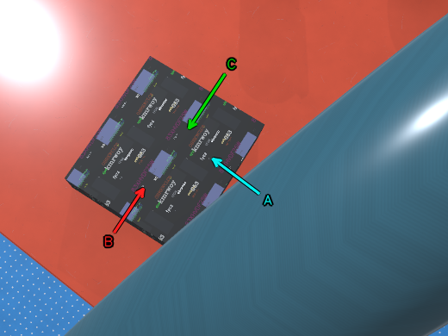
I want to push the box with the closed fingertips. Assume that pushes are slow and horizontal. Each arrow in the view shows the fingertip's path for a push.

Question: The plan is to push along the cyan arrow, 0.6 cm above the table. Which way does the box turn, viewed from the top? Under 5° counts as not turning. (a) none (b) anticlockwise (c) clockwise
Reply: b
